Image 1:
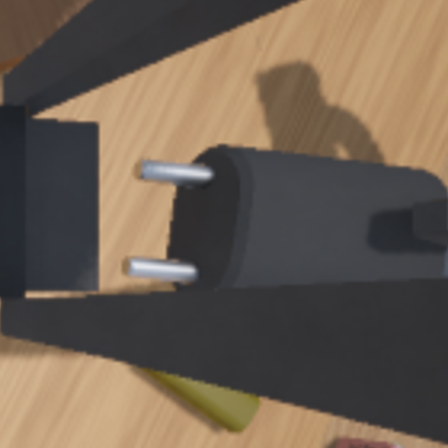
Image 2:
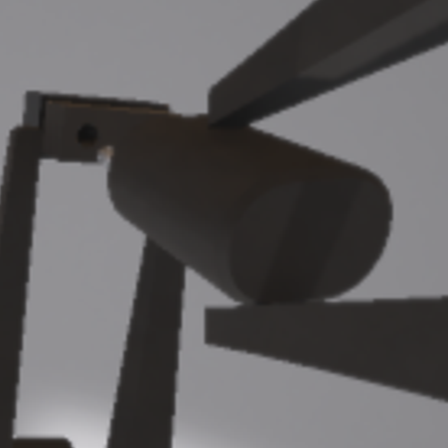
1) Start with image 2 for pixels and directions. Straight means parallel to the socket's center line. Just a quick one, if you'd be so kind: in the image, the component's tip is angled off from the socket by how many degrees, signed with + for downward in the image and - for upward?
-4.1°

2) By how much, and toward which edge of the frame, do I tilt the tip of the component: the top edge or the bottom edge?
4.1° toward the bottom edge

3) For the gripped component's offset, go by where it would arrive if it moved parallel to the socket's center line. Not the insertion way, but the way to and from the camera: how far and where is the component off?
2 mm too far from the camera

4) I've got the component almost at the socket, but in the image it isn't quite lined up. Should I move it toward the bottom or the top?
top

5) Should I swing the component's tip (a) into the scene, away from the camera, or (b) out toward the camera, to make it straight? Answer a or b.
a

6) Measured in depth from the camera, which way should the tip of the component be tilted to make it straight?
Away from the camera

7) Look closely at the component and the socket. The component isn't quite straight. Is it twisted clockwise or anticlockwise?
anticlockwise

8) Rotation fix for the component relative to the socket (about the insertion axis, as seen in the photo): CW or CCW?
CW

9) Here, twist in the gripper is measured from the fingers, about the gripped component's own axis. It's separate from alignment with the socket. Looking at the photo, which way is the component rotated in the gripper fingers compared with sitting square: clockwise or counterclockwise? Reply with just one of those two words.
counterclockwise

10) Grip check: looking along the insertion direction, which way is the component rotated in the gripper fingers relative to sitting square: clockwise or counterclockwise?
Counterclockwise
